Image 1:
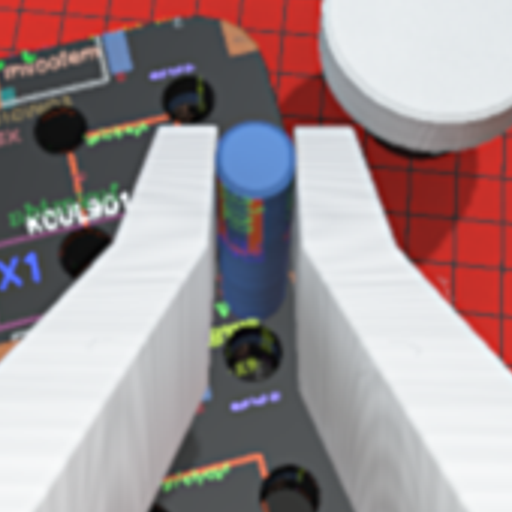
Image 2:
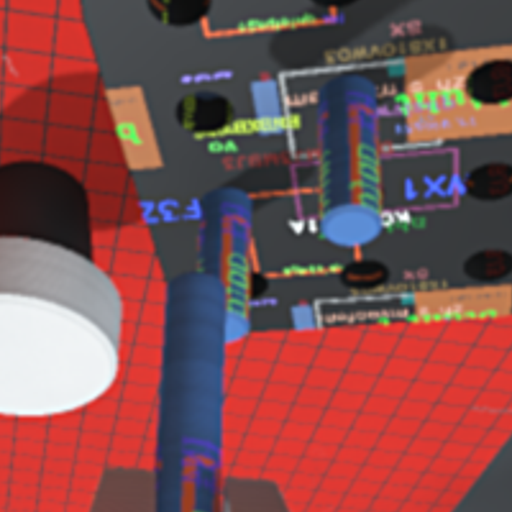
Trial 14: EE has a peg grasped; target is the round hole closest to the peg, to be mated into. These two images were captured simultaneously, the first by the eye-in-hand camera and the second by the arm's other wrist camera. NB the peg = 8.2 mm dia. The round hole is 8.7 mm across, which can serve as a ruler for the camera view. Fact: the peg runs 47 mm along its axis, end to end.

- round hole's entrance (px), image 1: (253, 352)
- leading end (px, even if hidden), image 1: (254, 290)
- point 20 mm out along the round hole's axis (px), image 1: (253, 316)
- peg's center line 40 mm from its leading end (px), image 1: (255, 181)
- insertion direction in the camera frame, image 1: [0.01, 0.47, 0.88]
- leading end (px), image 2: (196, 287)
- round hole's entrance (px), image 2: (204, 113)
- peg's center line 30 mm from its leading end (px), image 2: (186, 485)
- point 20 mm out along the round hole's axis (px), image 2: (199, 217)
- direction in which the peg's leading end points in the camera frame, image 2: [0.06, -0.85, 0.52]
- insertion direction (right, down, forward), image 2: [0.06, -0.85, 0.53]
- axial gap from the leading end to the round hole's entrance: 32.0 mm
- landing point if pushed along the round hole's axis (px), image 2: (204, 113)
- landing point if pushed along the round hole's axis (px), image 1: (253, 352)
